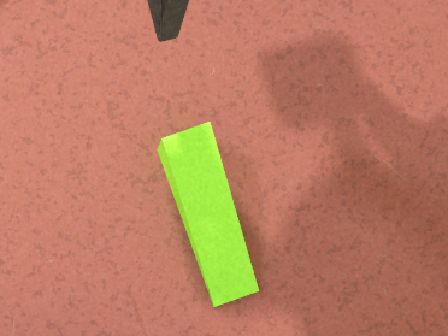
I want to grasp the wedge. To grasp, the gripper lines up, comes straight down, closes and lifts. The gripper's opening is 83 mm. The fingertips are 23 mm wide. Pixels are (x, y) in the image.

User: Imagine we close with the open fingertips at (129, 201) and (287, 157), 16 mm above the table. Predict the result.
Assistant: It's held firmly, and lifts cleanly.
